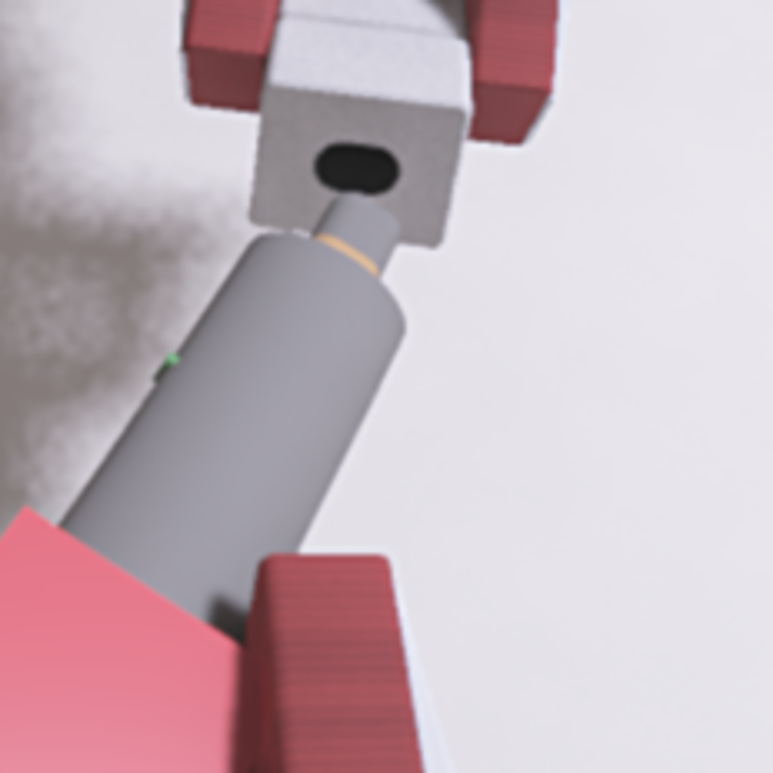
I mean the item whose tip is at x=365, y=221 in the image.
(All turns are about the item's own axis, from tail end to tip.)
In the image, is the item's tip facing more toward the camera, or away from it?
Away
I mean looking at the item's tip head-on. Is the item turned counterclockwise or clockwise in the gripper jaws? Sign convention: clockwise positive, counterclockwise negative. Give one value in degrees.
-21
